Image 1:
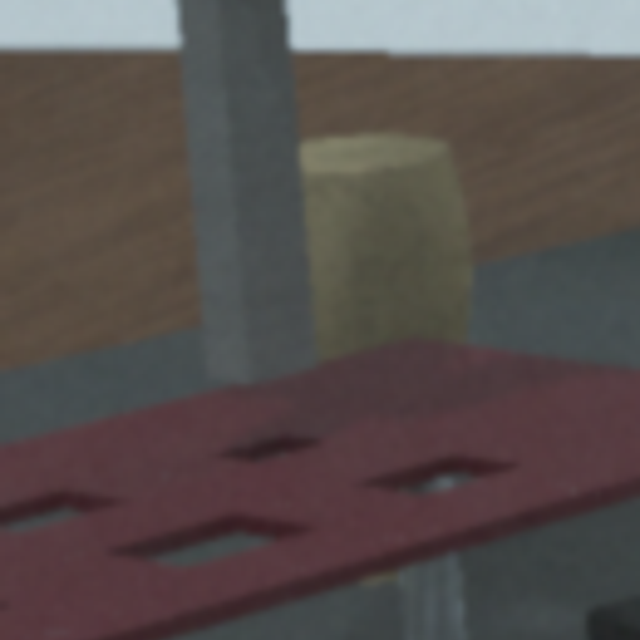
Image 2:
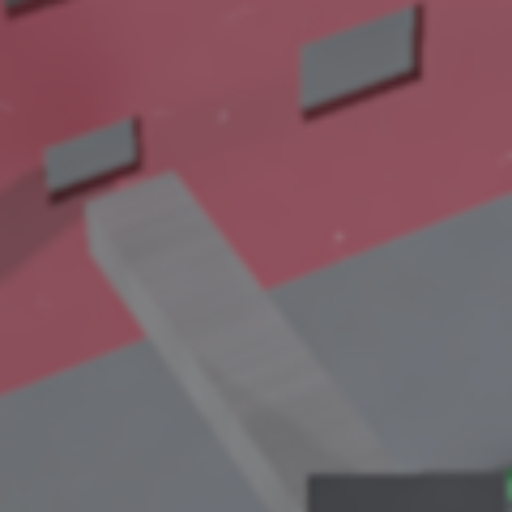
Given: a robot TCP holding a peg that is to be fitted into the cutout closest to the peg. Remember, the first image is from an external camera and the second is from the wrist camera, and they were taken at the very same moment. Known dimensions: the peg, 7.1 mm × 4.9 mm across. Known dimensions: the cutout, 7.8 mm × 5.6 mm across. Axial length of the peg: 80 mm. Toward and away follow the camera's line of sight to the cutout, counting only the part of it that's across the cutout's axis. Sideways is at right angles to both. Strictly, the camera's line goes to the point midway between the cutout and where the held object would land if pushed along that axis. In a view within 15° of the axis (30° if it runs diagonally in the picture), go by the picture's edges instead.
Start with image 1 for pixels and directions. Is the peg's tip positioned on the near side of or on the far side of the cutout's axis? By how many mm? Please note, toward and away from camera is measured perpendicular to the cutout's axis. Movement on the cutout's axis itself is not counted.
0.0 mm
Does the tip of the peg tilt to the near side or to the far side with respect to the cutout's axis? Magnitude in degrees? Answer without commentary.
0°
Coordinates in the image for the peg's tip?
[263, 372]
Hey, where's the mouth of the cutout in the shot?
[269, 447]
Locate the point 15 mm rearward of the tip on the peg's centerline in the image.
[247, 189]
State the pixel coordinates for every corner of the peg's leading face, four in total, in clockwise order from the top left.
[207, 378], [275, 360], [318, 367], [250, 384]
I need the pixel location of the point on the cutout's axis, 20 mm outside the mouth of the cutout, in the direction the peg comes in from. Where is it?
[247, 204]
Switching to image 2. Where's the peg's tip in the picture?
[131, 211]
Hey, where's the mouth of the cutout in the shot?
[95, 161]
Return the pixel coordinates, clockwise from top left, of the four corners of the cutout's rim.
[44, 150], [140, 116], [144, 172], [51, 206]
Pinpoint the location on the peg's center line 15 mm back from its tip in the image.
[226, 342]
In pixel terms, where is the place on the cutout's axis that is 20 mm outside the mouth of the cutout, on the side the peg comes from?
[219, 330]
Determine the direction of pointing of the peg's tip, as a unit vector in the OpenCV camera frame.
[-0.48, -0.64, 0.60]
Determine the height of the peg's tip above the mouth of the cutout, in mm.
6.2 mm
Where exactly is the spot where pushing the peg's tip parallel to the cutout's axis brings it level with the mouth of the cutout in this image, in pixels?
[95, 161]
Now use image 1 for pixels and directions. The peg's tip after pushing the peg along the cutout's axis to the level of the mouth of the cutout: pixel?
[269, 447]
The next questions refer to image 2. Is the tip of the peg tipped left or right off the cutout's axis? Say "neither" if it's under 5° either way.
neither
